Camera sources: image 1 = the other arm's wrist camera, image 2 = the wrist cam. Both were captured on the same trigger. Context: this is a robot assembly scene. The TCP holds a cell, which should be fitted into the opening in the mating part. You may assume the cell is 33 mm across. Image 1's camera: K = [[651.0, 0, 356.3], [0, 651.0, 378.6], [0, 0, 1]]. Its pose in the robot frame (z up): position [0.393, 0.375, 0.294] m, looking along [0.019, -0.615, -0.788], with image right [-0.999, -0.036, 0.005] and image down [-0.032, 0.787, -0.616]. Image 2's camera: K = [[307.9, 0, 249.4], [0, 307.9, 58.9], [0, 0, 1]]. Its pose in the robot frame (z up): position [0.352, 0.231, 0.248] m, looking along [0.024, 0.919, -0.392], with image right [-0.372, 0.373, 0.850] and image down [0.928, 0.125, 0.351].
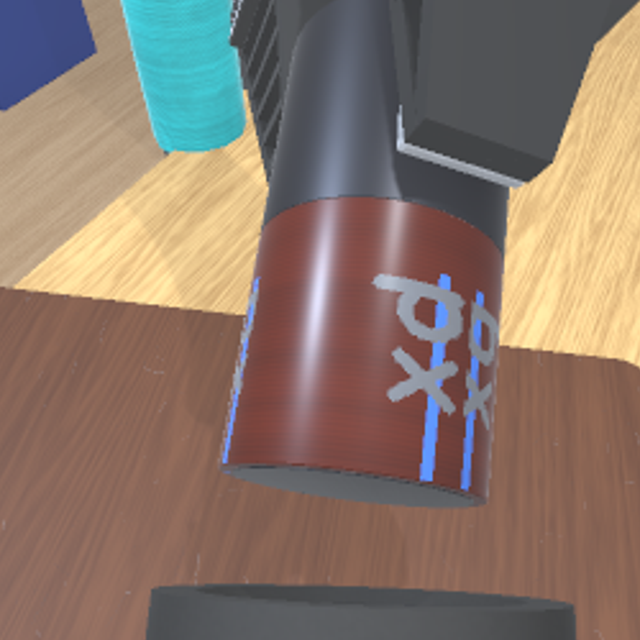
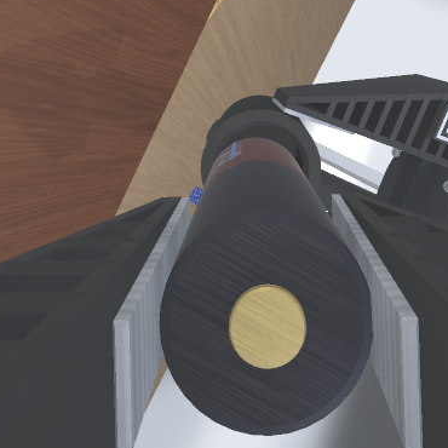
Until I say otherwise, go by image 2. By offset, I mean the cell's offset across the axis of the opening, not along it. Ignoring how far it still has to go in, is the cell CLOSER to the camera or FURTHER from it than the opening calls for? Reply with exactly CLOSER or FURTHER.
FURTHER
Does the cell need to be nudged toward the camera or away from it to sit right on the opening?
Toward it
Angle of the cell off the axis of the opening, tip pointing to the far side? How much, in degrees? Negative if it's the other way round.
+4.7
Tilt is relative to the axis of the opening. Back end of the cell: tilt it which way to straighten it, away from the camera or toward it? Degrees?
Away from the camera, 4.7°
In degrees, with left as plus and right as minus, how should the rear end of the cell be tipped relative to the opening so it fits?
+1.9°
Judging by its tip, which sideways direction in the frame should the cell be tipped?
Right
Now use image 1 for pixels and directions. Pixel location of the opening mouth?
(361, 594)
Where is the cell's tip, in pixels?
(351, 490)
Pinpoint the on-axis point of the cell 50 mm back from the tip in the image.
(395, 142)
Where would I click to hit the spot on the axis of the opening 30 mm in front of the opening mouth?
(369, 348)
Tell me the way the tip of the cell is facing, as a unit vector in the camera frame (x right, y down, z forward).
[-0.12, 0.96, -0.27]
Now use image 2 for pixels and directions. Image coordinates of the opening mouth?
(260, 169)
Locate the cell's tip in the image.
(255, 184)
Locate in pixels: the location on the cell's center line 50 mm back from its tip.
(263, 276)
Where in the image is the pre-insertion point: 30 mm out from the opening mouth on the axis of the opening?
(262, 208)
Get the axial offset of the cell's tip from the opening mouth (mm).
12.1 mm
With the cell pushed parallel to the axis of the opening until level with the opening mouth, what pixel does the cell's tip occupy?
(255, 171)
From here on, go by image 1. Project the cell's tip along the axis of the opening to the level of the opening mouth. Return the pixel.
(348, 593)
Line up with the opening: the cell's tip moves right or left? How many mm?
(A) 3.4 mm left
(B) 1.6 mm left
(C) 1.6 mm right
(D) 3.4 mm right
C
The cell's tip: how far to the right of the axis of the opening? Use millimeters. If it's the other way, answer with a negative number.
-1.6
